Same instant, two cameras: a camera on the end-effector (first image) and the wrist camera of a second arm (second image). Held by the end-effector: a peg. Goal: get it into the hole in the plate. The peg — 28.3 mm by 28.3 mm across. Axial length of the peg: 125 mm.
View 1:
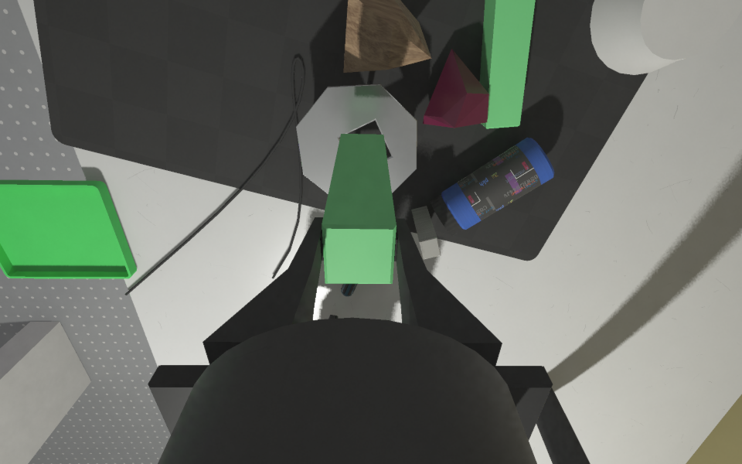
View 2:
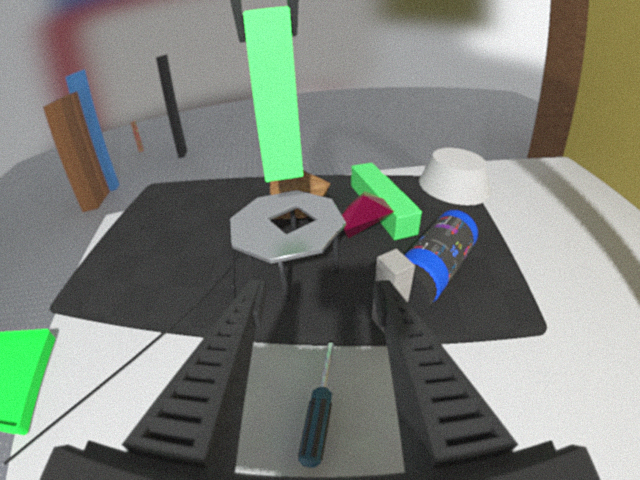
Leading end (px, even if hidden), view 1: (362, 154)
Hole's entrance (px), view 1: (365, 147)
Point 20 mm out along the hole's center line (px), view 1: (365, 155)
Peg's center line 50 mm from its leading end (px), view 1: (361, 183)
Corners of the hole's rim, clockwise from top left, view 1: (338, 138), (375, 120), (391, 156), (356, 172)
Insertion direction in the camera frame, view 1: [-0.02, -0.50, 0.86]
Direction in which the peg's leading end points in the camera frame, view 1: [-0.02, -0.52, 0.85]
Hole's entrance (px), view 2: (292, 218)
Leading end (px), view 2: (282, 171)
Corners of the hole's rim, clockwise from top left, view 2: (266, 217), (296, 204), (318, 218), (286, 233)
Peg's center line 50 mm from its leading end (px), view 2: (275, 111)
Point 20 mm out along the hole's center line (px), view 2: (289, 197)
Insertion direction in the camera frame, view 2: [0.05, 0.79, 0.61]
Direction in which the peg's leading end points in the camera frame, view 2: [0.05, 0.77, 0.63]
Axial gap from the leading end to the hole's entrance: 40 mm
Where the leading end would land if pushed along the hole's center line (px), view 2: (288, 214)
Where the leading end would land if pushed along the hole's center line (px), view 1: (362, 138)

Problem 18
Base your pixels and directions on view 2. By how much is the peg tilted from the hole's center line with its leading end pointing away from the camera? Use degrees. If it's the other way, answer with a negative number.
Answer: 1.4

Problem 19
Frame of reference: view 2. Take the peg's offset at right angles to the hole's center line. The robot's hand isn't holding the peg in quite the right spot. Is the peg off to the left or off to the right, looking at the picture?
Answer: It's off to the left.

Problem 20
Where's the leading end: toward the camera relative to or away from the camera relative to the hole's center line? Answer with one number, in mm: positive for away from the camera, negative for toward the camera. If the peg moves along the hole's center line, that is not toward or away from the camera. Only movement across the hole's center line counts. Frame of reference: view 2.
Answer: 7

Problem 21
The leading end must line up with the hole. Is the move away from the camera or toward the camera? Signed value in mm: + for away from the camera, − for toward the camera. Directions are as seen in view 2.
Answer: -7

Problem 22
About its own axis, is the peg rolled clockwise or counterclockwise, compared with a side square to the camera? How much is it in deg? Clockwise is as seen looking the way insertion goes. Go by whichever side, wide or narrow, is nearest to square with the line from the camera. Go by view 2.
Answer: Counterclockwise, 2.3°

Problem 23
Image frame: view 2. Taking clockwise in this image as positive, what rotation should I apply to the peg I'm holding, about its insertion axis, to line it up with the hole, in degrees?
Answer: -26.6°
